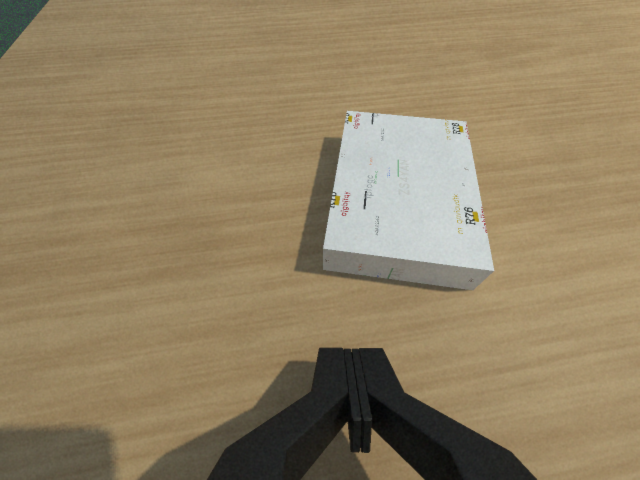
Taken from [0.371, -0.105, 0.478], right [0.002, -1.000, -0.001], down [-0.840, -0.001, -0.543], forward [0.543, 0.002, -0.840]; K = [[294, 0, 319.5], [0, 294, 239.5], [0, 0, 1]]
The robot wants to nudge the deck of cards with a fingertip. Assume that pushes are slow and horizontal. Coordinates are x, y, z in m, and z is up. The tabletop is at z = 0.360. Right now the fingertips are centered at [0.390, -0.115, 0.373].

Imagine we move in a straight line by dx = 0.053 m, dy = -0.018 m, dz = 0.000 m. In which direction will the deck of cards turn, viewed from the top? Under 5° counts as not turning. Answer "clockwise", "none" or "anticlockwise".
none

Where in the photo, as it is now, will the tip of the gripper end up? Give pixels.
[386, 231]

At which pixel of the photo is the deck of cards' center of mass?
[401, 188]
